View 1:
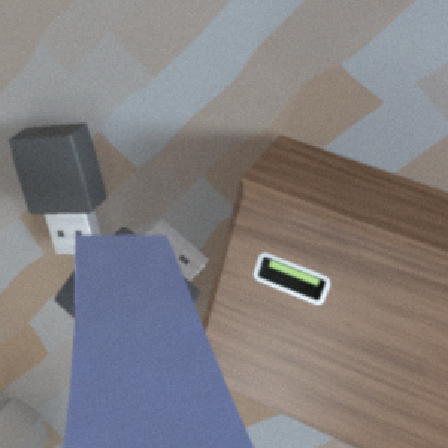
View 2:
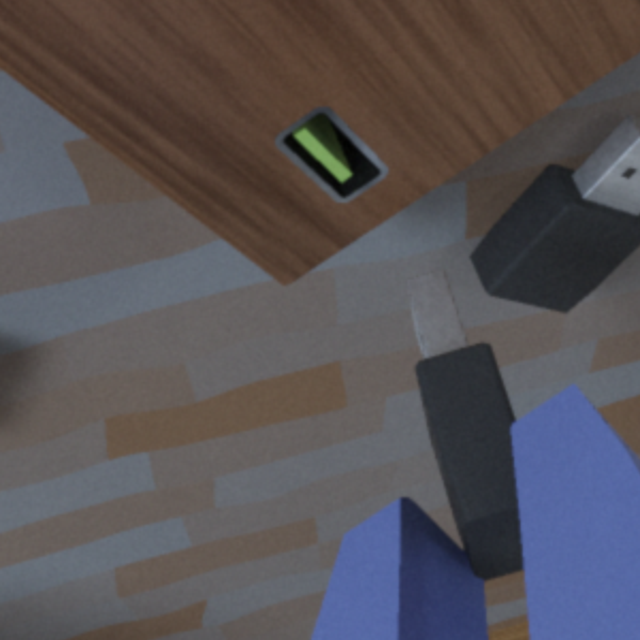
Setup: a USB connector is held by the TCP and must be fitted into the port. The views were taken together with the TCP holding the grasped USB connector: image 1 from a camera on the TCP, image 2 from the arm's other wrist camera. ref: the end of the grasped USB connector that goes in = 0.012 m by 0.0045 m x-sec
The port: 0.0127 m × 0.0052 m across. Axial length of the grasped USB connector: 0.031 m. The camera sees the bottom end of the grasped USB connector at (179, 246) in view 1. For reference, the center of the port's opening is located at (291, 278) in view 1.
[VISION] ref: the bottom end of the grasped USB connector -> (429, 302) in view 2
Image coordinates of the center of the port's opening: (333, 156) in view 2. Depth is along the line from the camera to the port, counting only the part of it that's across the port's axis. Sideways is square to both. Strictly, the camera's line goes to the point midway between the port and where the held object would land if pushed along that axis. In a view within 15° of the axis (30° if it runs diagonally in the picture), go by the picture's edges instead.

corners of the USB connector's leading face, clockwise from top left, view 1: (161, 218), (209, 259), (196, 274), (149, 233)
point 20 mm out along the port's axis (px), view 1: (253, 335)
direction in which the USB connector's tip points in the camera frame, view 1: [0.51, -0.46, 0.73]
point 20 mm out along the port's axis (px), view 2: (396, 307)
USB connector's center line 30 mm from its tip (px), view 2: (503, 534)
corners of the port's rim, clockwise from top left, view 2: (279, 139), (322, 109), (383, 172), (343, 199)
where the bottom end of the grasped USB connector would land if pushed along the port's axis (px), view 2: (409, 255)
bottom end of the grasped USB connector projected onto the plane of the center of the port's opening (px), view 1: (193, 229)

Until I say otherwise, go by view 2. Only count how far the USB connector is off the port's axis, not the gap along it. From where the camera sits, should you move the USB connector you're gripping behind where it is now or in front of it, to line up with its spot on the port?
In front

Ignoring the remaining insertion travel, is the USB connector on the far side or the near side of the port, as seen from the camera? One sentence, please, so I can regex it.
It is on the far side.

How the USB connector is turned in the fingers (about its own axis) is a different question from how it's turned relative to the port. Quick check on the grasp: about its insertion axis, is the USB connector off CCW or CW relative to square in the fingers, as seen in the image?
CW

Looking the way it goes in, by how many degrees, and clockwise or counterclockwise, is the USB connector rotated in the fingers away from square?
It's rotated 27.7° clockwise away from square.

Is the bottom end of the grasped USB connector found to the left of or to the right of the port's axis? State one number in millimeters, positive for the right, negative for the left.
+3.4

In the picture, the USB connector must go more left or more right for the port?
More left

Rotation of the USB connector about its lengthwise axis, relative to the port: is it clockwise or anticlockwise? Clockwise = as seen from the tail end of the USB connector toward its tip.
clockwise

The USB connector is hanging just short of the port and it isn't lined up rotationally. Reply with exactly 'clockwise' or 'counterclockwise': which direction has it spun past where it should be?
clockwise

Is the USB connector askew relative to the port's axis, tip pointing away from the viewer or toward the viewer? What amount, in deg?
toward, 1.6°

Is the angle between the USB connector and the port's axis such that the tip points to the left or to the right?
right
